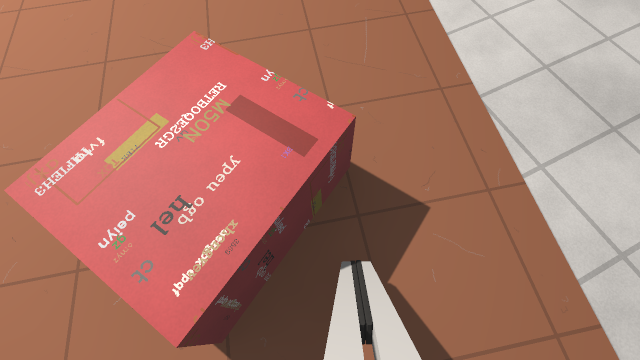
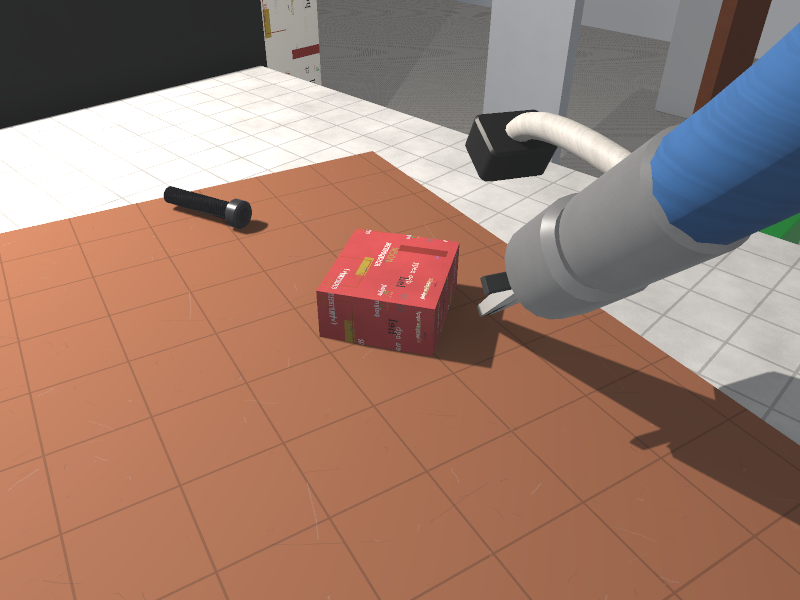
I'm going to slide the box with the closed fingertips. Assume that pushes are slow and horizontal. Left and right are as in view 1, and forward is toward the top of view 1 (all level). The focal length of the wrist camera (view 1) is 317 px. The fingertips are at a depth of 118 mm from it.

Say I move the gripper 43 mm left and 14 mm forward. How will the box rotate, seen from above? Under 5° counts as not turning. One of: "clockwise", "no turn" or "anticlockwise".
clockwise

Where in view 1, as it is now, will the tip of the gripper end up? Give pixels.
(244, 232)

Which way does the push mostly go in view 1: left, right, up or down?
left

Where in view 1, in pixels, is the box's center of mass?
(207, 176)

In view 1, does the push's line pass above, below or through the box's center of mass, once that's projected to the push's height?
Below it

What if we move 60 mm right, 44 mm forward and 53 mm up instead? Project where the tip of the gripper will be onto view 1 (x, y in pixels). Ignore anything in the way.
(579, 71)
